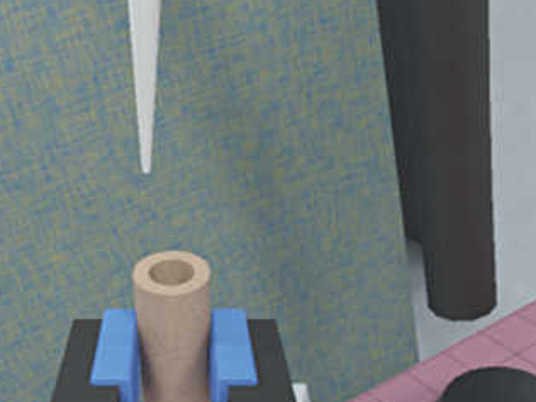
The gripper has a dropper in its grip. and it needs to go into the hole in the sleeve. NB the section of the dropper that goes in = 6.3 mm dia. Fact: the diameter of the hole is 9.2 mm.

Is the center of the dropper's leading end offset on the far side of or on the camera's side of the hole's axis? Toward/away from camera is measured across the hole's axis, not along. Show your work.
Tip at (146, 170), hole at (171, 272)
Gap along the axis ≈ 26.9 mm
Pushed straight in, it lands at (154, 301)
Its miss has a component of 28.5 px towards the camera
Scale that way ≈ 3.07 px/mm
Offset = 28.5 / 3.07 = 9.3 mm
So: camera's side

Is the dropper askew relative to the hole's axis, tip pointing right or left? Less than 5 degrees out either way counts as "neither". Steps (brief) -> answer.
Tip at (146, 170)
20 mm back along its center line: (144, 50)
If it were straight, that would be at (139, 49)
The difference has a component of 5.9 px right
At about 6.73 px/mm, that's 5.9 / 6.73 = 0.9 mm
Its back end leans asin(0.9 / 20) = 3° that way, so its tip points left
So: neither
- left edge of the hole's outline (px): (148, 273)
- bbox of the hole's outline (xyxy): [148, 259, 194, 285]
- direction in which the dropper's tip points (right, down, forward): [-0.02, 0.83, 0.56]
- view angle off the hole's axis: 55 degrees
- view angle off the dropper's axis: 63 degrees
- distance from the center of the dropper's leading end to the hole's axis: 10.0 mm
